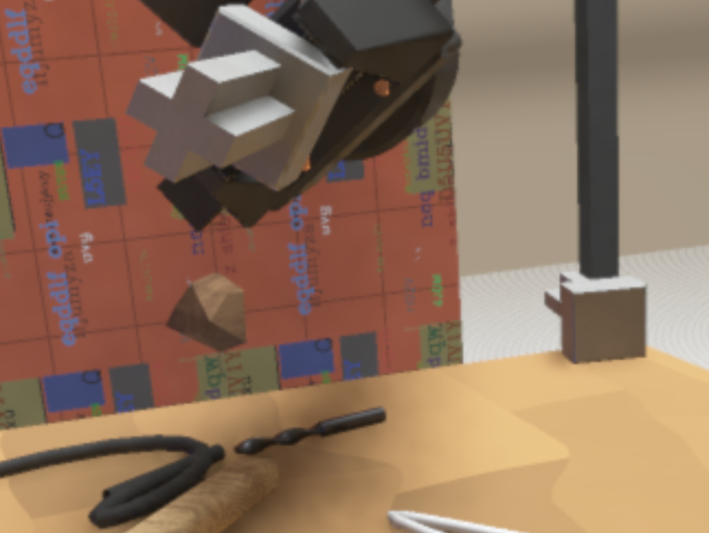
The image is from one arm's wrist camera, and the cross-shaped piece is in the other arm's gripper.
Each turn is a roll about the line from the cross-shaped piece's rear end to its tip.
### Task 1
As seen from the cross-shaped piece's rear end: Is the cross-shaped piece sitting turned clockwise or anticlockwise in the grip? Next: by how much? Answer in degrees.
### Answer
clockwise, 19°
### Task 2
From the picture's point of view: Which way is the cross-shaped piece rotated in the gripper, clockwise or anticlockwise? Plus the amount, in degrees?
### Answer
anticlockwise, 19°
